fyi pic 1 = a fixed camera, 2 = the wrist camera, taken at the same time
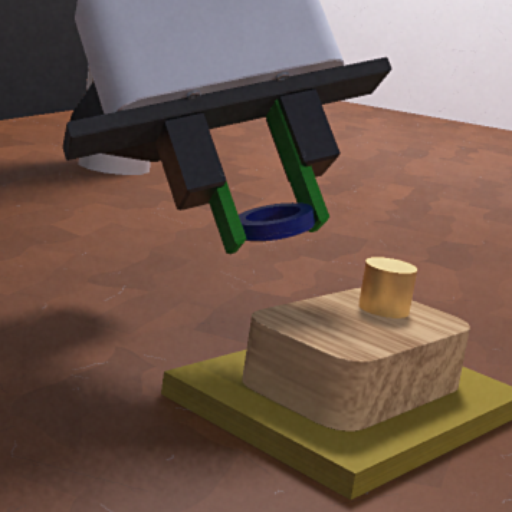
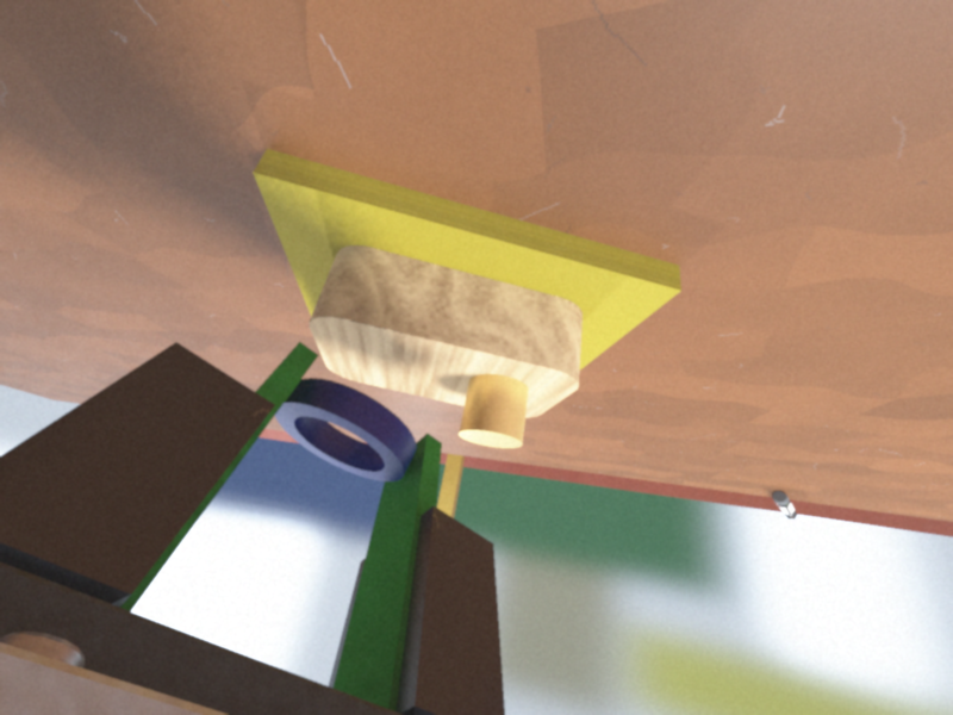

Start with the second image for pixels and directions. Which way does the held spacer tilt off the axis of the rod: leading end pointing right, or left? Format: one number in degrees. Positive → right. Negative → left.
+12

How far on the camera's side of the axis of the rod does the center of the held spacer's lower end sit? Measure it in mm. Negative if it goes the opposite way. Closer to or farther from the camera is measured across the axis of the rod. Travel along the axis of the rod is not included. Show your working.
The second image: leading end at [355, 420], rod at [490, 439]
The first image: leading end at [275, 229], rod at [391, 265]
Let g be the gap along the axis, d the offset away from the second image's camera, and s the offset to the right in the second image
s ≈ -32.5 mm
In the second image it looks 0.9 mm out along the axis: 0.98 g + 0.22 d + 0.03 s = 0.9
In the first image it looks -41.5 mm across the axis (right is positive): 0.88 d + 0.48 s = -41.5
Solving: g = 8.5 mm, d = -29.4 mm
Final answer: +29.4

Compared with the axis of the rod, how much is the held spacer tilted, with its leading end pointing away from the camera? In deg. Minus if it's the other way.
+13
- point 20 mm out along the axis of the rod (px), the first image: [401, 211]
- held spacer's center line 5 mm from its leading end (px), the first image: [273, 216]
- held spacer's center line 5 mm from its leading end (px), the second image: [341, 442]
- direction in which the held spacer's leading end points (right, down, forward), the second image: [0.33, -0.72, 0.61]
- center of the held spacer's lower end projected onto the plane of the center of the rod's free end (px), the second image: [367, 382]
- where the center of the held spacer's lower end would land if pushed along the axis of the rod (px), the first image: [272, 253]
